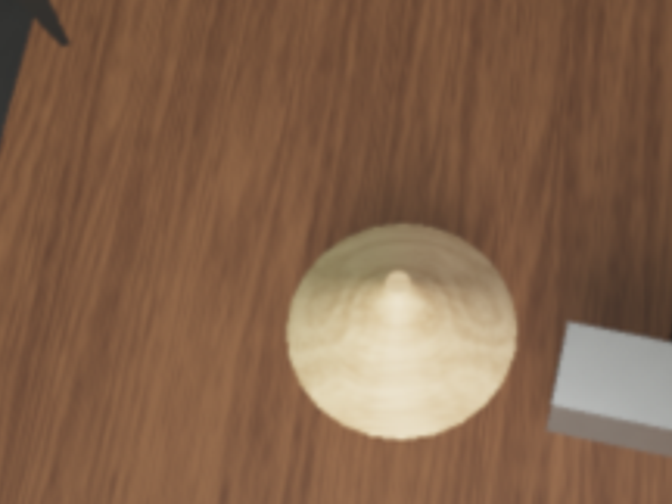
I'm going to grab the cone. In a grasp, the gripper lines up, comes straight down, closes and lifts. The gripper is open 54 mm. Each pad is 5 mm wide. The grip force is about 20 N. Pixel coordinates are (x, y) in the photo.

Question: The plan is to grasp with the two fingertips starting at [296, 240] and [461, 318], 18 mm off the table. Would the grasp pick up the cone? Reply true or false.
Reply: false
